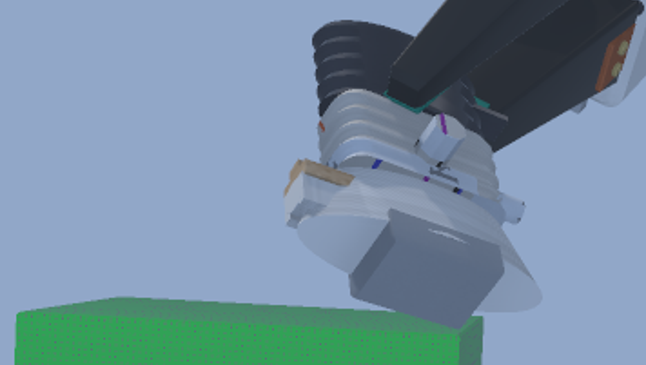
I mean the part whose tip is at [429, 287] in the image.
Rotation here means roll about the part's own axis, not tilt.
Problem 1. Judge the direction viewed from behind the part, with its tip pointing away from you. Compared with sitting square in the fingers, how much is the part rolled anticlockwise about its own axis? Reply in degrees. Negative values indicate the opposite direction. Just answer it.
20
